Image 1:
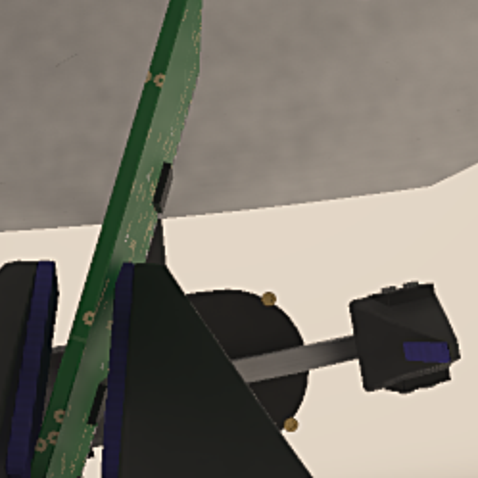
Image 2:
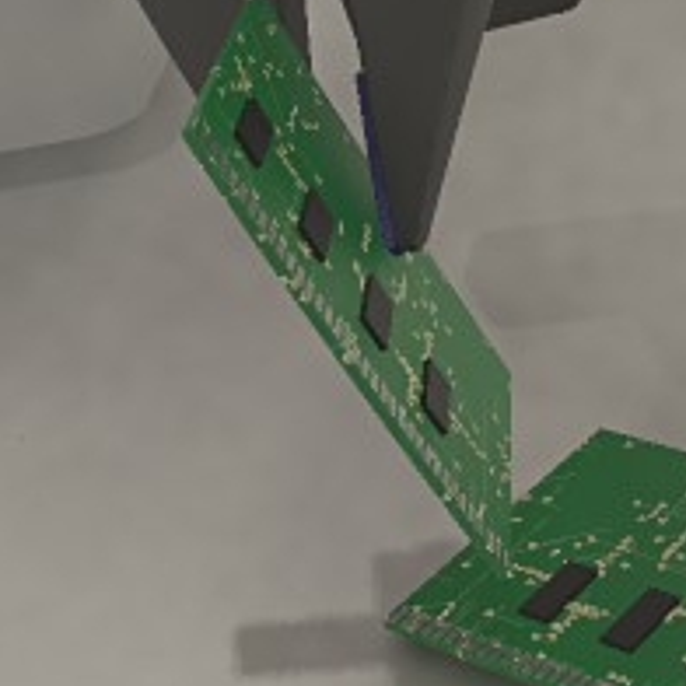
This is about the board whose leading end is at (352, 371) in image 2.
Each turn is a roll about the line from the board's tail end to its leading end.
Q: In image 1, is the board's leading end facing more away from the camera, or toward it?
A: Away

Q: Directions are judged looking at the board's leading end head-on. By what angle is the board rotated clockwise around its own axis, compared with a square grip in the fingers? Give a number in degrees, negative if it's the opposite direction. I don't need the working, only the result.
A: -16
